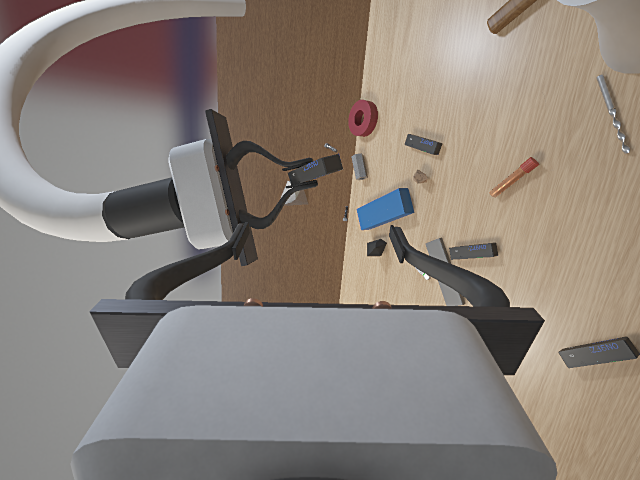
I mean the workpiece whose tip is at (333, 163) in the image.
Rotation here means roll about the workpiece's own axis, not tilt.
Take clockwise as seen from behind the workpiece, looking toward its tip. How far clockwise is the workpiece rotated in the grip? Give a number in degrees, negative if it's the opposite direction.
7
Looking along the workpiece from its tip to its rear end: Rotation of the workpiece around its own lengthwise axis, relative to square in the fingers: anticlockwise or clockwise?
anticlockwise
